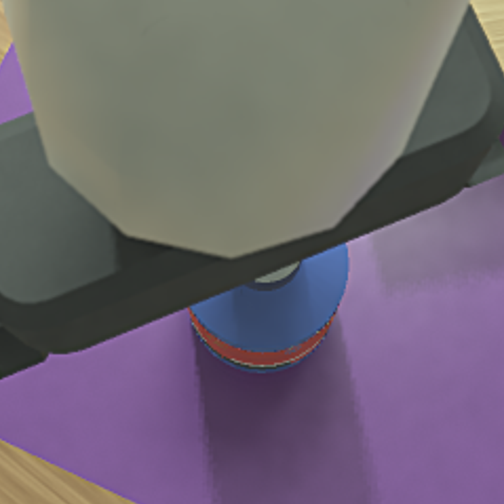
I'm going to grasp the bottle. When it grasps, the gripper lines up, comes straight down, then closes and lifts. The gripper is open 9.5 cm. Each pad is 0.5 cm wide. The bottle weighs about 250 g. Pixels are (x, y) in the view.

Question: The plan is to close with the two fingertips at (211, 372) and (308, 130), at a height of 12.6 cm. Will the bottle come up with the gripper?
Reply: Yes
